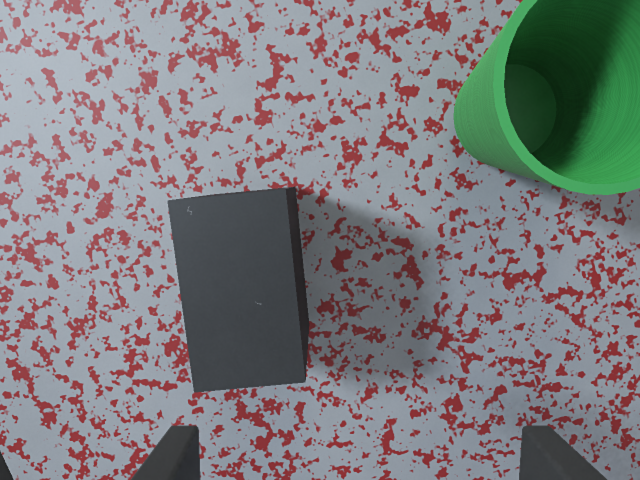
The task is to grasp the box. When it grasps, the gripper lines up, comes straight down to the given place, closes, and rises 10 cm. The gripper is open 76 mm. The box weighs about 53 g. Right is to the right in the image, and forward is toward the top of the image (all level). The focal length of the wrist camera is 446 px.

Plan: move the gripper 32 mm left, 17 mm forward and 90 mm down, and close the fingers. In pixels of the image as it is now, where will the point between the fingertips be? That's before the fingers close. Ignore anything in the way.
[266, 293]

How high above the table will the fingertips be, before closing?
40 mm

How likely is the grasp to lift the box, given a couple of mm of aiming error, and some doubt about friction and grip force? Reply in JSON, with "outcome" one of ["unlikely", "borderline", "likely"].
{"outcome": "likely"}

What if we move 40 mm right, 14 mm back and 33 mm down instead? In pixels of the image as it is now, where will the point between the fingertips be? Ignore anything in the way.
[475, 431]
